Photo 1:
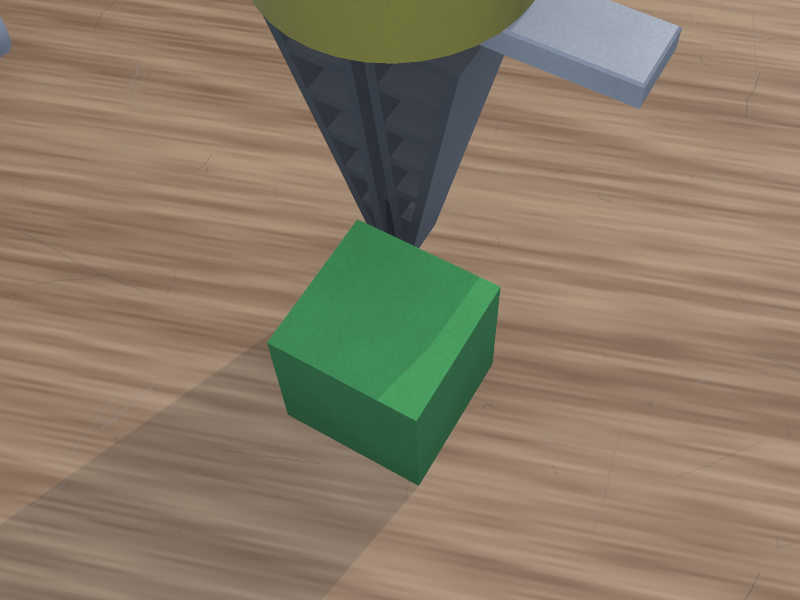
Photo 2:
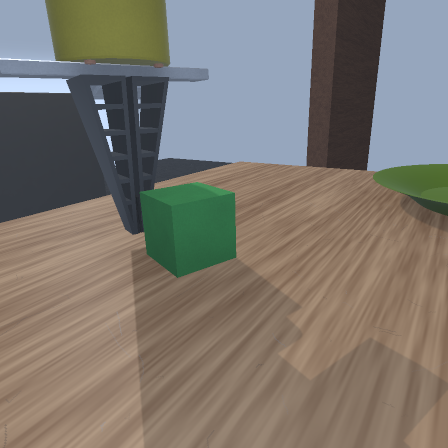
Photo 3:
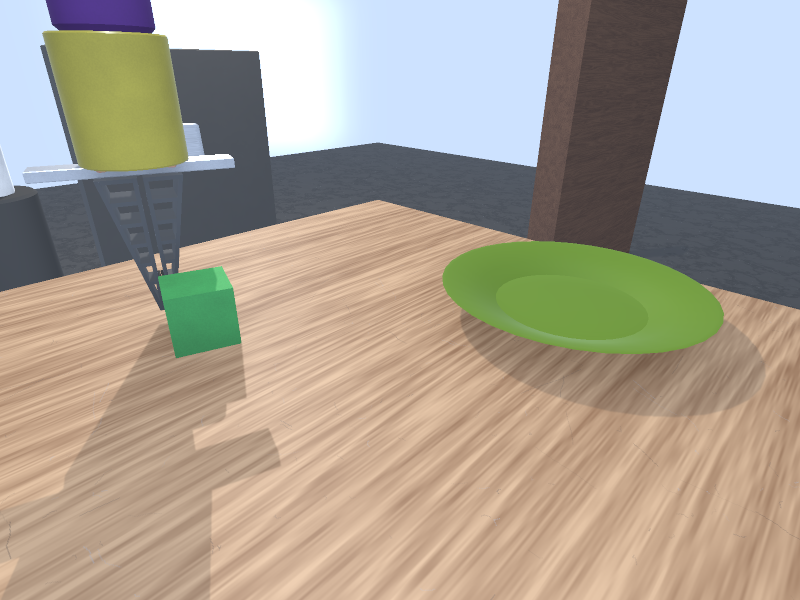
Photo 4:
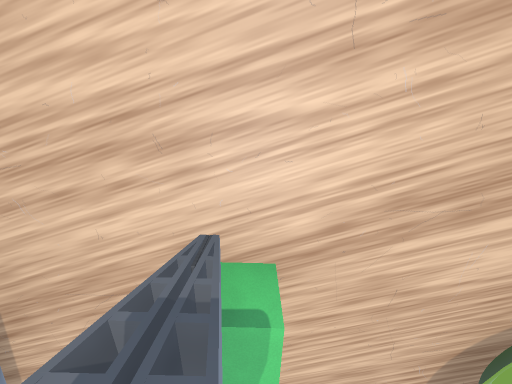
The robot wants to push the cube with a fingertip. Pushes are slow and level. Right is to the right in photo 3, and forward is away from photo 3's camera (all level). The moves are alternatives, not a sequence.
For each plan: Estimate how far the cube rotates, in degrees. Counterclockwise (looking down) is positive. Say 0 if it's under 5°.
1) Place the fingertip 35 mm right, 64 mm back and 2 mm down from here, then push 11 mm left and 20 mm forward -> -11
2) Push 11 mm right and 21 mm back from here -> 15
